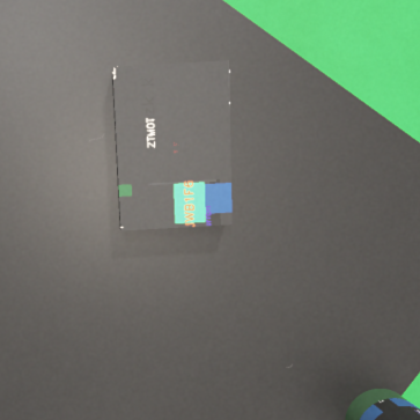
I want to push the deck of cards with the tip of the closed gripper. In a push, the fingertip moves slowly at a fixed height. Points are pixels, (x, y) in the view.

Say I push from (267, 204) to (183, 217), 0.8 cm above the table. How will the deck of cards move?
It slides, and turns clockwise by about 25° (seen from above).
